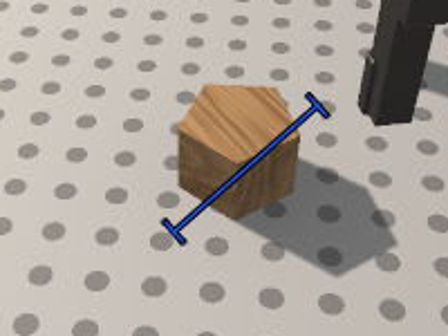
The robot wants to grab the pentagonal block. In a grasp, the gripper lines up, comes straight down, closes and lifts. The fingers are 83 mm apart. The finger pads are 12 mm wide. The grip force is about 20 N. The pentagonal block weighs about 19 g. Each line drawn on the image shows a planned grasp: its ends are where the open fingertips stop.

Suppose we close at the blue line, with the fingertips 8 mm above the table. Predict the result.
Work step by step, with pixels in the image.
Open fingertips: (173, 231) and (317, 105)
Way in: clear.
The fingers overlap it by 20 mm from their tips.
Width at the pads: 38 mm
Once gripped, the pads press on it head-on.
Weight: about 19 g
Center of mass: (237, 148), 5 mm horizontally from the middle of where it's gripped
The pads can hold that.
Answer: It's held firmly, and lifts cleanly.
